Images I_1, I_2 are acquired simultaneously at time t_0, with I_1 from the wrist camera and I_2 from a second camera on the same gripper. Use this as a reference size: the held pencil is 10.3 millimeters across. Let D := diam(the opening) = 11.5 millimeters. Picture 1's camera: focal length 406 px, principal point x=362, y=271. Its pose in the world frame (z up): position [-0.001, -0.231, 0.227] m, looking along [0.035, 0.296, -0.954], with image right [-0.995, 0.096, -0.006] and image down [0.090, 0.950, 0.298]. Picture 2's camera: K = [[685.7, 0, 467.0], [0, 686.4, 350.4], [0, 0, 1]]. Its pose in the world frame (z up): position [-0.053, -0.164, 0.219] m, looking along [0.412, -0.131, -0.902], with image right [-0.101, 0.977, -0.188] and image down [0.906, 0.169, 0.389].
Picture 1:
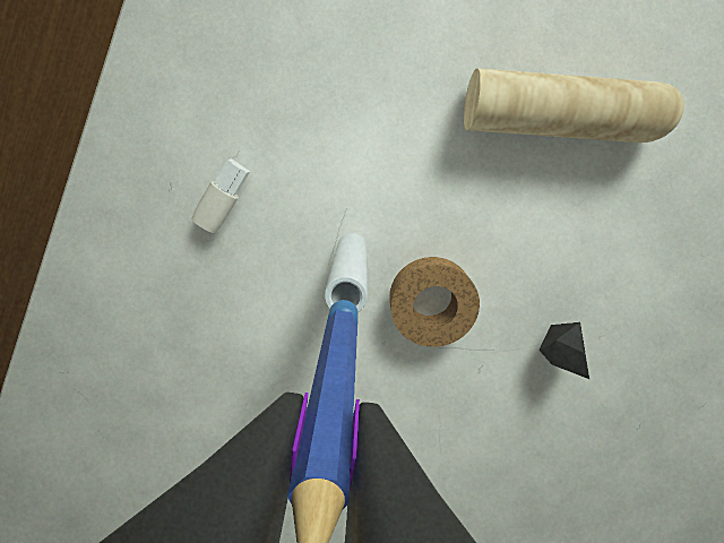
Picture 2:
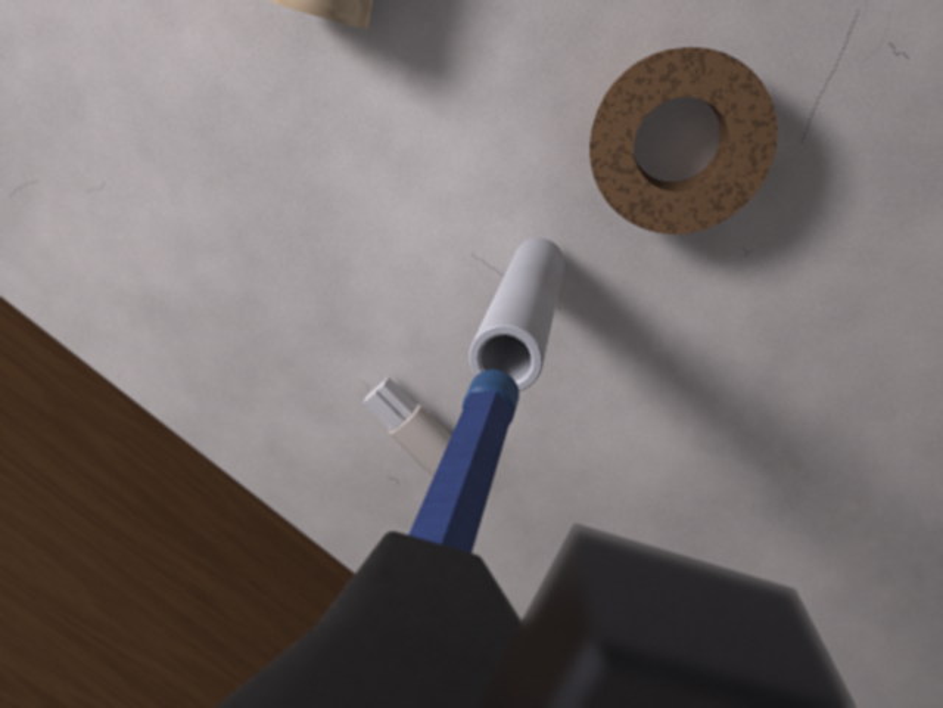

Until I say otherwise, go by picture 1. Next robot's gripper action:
It's lined up and straight, so guide it straight in.

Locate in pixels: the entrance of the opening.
x=345, y=296

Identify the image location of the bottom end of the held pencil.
x=343, y=312

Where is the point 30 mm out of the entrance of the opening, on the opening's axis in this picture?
x=341, y=330

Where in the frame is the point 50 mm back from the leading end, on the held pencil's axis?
x=332, y=395

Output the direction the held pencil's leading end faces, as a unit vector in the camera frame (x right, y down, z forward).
[0.01, -0.29, 0.96]

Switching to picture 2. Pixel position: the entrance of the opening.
x=505, y=360

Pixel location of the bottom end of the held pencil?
x=495, y=390

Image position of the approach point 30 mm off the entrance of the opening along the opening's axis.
x=482, y=425

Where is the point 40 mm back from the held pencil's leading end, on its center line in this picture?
x=452, y=507

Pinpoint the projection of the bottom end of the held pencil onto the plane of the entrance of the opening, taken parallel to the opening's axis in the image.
x=505, y=360

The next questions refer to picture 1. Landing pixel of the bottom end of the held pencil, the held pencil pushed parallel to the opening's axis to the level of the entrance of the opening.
x=345, y=297

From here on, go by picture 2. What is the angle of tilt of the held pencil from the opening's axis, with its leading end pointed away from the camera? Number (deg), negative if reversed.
0
